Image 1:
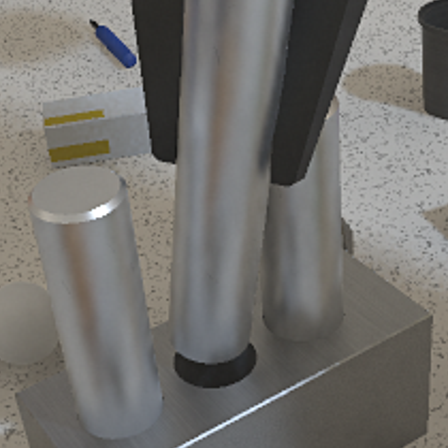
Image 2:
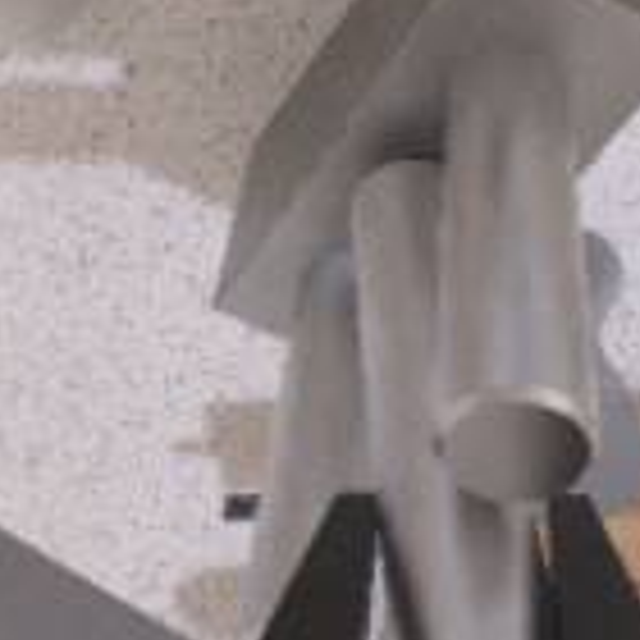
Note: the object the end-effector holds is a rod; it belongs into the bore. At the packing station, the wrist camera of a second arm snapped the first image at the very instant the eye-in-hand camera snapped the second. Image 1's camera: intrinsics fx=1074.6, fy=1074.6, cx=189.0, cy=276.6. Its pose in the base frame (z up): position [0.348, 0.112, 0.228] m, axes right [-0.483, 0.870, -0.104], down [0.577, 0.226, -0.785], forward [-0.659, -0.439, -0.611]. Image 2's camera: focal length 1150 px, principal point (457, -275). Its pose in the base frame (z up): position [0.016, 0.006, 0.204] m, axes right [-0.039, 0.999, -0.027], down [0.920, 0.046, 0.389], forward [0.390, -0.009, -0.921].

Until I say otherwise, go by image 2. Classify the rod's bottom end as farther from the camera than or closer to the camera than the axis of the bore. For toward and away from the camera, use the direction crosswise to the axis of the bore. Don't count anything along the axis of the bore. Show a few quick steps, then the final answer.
Image 2: tip at (408, 199), bore at (427, 200)
Image 1: tip at (208, 335), bore at (215, 358)
Let g be the gap along the axis, d the offset away from image 2's camera, and s the offset to the right in image 2
s ≈ -3.5 mm
In image 2 it looks 0.1 mm out along the axis: 0.71 g + 0.7 d + 0.01 s = 0.1
In image 1 it looks 6.0 mm out along the axis: 0.74 g - 0.55 d - 0.38 s = 6.0
Solving: g = 3.7 mm, d = -3.5 mm
Answer: Closer

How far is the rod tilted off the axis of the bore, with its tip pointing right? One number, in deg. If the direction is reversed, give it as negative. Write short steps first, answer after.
Tip at (408, 199)
50 mm back along its center line: (450, 478)
If it were straight, that would be at (384, 477)
The difference has a component of 65.8 px right
At about 7.23 px/mm, that's 65.8 / 7.23 = 9.1 mm
Its back end leans asin(9.1 / 50) = 10° that way, so its tip points left
Answer: -10

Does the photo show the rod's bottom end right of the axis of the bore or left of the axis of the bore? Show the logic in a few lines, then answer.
Tip at (408, 199), bore at (427, 200)
Gap along the axis ≈ 3.7 mm
Pushed straight in, it lands at (409, 183)
Its miss has a component of 19.3 px left
Scale that way ≈ 5.51 px/mm
Offset = 19.3 / 5.51 = 3.5 mm
Answer: Left
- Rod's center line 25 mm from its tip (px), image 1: (215, 264)
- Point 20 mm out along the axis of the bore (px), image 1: (207, 297)
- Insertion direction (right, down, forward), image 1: [0.10, 0.78, 0.61]
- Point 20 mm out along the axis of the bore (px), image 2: (421, 292)
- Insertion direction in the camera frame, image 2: [0.03, -0.39, 0.92]
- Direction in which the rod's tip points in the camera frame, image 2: [-0.15, -0.40, 0.90]
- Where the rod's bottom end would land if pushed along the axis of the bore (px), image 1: (210, 346)

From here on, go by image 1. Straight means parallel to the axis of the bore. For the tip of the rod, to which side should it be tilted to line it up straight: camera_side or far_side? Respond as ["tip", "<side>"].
["tip", "camera_side"]
